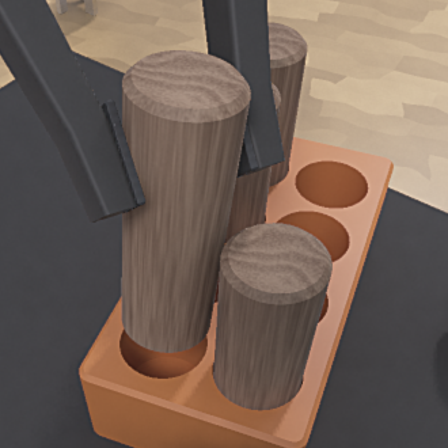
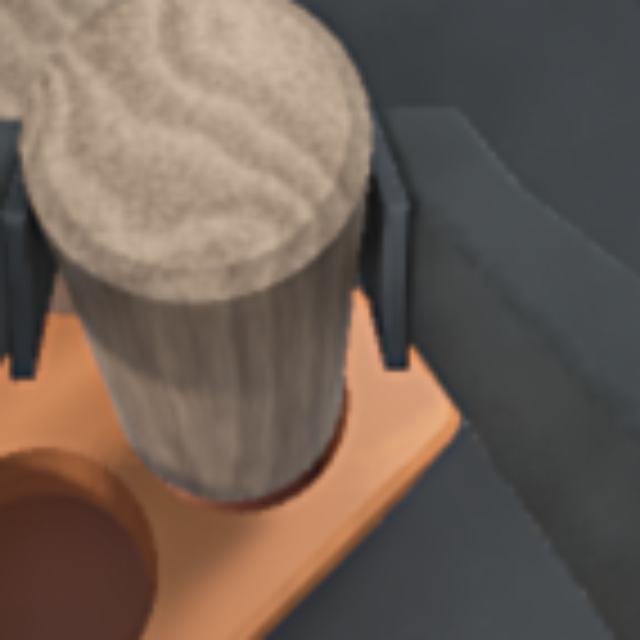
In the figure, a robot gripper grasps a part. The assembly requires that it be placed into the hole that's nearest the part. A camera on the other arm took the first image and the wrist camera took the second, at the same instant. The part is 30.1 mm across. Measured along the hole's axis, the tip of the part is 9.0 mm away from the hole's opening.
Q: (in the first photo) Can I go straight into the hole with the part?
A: Not yet. Tilt the part's top 5 degrees left and 3 degrees closer to the camera, pivoting on its tip. Shift the part 0.0012 m left and 0.0017 m closer to the camera. Then guide it straight in.
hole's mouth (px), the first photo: (163, 342)
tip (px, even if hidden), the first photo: (166, 322)
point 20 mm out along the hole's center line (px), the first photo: (161, 304)
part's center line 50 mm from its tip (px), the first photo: (176, 199)
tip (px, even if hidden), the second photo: (228, 383)
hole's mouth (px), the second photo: (237, 394)
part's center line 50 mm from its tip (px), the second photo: (211, 255)
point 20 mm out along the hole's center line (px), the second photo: (248, 352)
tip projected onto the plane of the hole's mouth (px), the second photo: (224, 401)
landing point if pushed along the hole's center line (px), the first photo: (166, 338)
